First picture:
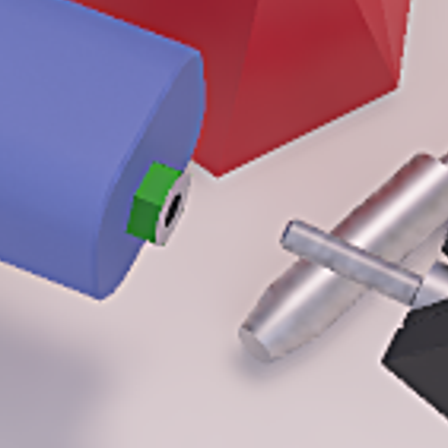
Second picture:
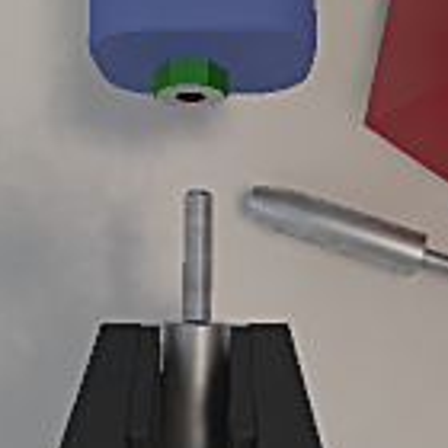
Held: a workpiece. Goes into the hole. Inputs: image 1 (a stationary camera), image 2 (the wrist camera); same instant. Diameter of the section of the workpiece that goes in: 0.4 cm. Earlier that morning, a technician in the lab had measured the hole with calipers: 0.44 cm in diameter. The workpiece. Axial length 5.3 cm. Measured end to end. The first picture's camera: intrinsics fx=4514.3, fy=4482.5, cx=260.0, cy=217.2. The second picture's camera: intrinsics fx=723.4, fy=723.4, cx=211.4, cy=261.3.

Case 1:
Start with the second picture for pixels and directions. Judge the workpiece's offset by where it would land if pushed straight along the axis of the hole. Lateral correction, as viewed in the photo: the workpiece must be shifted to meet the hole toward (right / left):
Left
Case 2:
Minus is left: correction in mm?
-1.3 mm
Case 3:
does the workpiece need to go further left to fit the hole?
yes
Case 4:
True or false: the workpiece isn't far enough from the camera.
True
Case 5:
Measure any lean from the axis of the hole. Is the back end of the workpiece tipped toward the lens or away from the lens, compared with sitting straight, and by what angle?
Away from the lens, 5°
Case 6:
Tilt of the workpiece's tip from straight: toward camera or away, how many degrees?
Toward, 5°
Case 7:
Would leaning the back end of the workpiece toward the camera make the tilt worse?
No
